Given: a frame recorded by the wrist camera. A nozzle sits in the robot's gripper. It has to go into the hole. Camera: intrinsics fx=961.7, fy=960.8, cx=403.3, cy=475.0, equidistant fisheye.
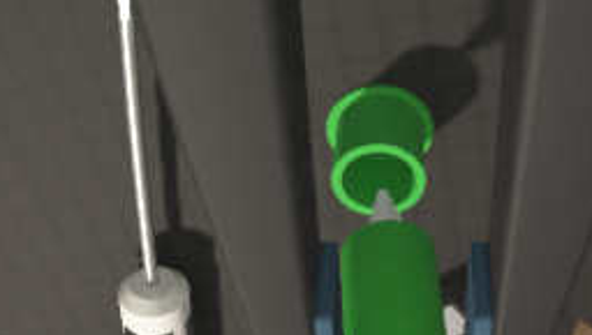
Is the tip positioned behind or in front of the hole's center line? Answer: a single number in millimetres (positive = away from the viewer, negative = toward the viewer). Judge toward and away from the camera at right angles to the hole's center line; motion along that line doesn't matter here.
-3.1
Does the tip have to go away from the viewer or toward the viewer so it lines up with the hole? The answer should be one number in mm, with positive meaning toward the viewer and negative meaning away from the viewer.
-3.1
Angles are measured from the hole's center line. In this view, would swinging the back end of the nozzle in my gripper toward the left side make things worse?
No
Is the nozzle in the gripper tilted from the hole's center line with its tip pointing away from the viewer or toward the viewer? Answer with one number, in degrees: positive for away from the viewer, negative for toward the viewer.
0
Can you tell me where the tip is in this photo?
(382, 193)
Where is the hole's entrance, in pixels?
(378, 181)
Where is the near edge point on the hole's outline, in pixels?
(379, 152)
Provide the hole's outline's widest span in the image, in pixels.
75
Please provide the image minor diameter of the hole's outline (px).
56
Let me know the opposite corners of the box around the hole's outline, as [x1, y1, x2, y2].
[341, 152, 415, 208]
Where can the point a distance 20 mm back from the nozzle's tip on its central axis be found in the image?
(389, 264)
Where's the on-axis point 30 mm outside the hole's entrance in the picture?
(375, 286)
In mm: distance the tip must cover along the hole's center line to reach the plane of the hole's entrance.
7.5 mm
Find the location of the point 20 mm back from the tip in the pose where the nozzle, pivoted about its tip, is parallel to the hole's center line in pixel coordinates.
(381, 264)
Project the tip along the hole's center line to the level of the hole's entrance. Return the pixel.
(383, 169)
